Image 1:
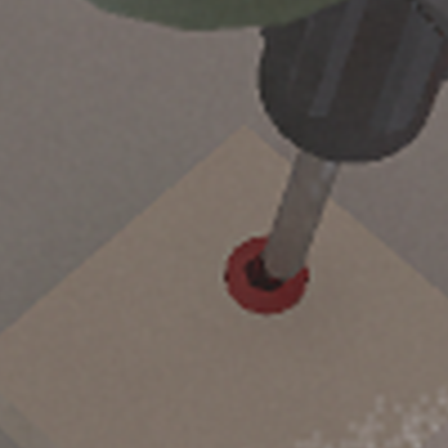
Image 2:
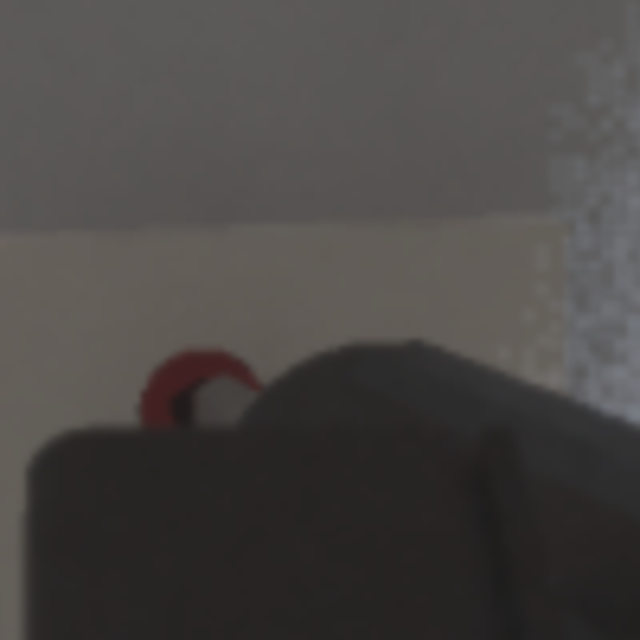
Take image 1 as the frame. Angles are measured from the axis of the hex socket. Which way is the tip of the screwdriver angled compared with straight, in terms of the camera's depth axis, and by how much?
Away from the camera, 4°
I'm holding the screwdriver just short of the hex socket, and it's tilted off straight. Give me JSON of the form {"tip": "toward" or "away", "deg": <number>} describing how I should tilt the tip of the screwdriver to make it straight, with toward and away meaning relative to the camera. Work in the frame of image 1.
{"tip": "toward", "deg": 4}
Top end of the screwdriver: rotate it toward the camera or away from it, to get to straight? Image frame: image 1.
Away
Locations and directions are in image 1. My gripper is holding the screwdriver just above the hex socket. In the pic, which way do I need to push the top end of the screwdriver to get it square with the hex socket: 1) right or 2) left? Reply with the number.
2
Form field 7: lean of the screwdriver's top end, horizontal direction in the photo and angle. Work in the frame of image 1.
Right, 7°
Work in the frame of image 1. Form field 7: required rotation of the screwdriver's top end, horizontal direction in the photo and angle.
Left, 7°
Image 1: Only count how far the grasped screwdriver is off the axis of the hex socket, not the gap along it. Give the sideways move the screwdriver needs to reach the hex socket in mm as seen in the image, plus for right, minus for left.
-1.3 mm
